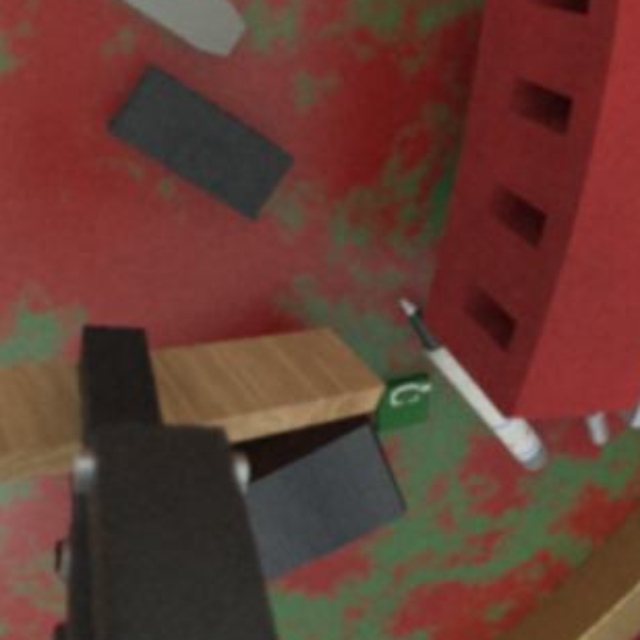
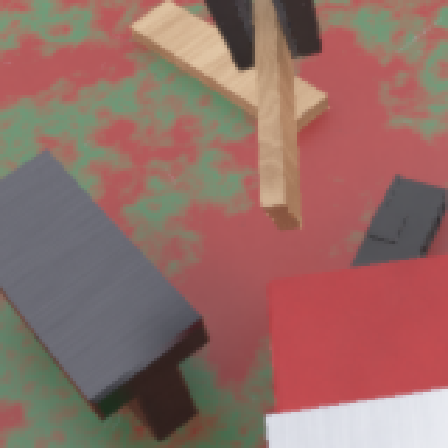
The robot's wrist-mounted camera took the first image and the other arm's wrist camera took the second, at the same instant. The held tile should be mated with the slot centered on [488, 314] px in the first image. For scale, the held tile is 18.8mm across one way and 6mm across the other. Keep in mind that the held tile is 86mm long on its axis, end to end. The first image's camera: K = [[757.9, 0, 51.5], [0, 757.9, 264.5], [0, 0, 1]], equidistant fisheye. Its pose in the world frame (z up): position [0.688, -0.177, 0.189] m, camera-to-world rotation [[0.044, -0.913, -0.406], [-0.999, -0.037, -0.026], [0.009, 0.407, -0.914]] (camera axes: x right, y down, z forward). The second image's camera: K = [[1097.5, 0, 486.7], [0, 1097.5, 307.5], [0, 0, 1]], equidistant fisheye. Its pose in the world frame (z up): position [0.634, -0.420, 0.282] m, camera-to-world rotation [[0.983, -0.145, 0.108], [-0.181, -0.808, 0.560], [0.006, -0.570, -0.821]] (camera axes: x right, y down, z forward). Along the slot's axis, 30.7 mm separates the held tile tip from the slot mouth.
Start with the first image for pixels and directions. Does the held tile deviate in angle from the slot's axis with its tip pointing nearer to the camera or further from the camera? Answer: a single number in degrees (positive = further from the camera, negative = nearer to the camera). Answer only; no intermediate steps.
+19
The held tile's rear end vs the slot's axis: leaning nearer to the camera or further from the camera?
nearer
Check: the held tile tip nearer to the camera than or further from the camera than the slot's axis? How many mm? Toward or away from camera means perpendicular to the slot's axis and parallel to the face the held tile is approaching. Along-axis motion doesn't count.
3.0 mm further
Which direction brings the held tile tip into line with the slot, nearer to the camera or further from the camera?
nearer
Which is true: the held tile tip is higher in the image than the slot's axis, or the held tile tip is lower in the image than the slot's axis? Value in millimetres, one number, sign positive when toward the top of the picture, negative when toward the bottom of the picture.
-10.7
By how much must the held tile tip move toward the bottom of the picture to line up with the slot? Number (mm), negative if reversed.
-10.7
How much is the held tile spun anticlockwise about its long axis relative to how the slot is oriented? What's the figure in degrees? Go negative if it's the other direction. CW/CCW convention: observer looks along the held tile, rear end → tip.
-7
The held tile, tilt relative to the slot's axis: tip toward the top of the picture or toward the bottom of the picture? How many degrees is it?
7° up
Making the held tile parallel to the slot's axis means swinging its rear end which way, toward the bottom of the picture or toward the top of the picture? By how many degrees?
7° up
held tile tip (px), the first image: x=351, y=367
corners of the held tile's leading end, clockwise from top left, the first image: x=329, y=327, x=386, y=385, x=374, y=409, x=319, y=351
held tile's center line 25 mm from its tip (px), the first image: x=250, y=385
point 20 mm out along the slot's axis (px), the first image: x=407, y=313
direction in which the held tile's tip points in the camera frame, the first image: [0.93, -0.06, 0.36]
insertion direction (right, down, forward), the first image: [1.00, 0.04, 0.03]
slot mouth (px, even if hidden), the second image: x=337, y=316
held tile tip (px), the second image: x=282, y=218
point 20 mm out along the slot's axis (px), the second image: x=329, y=251
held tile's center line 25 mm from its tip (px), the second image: x=277, y=128
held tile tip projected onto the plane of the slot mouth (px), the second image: x=291, y=317
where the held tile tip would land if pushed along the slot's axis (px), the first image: x=479, y=366
